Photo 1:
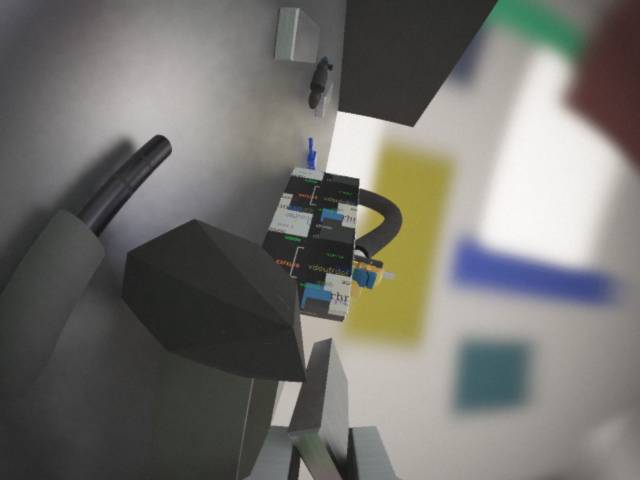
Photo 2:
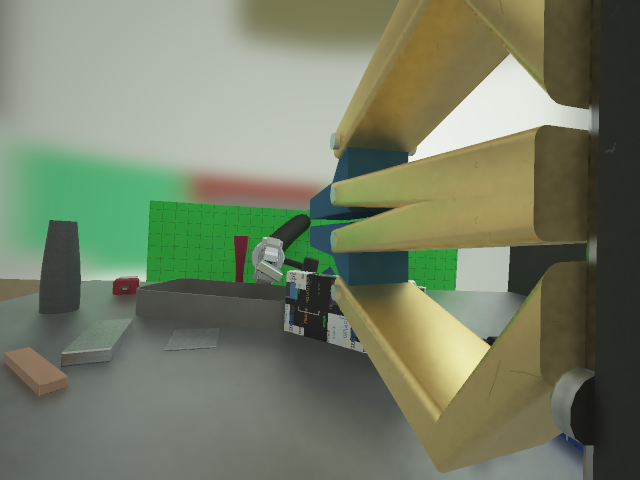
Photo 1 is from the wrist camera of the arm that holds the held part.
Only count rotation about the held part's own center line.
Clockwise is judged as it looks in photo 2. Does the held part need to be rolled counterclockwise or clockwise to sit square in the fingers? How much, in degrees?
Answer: 19° counterclockwise

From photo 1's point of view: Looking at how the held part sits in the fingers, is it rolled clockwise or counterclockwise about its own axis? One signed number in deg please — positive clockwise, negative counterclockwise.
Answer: -19

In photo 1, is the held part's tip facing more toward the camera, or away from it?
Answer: away

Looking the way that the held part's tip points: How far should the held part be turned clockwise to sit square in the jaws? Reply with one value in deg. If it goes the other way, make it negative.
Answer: 19
